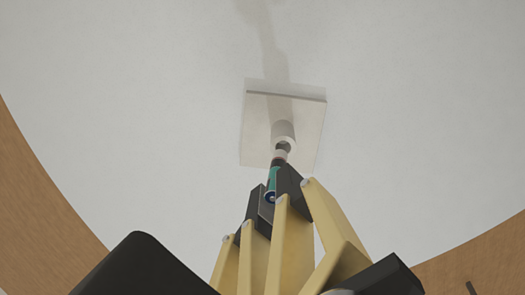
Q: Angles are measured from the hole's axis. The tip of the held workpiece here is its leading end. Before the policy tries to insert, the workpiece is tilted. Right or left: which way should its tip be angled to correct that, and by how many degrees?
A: Left, 6 degrees

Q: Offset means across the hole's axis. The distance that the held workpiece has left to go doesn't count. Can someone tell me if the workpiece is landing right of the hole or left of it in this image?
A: It's landing left of it.

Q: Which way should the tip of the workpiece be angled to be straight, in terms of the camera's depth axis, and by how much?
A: Away from the camera, 5°

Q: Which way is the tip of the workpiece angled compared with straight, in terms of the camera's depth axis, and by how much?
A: Toward the camera, 5°

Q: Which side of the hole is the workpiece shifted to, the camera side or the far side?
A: The far side, 2.5 mm.

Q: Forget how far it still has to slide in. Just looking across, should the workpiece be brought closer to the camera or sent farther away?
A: closer

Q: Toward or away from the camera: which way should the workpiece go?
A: Toward the camera
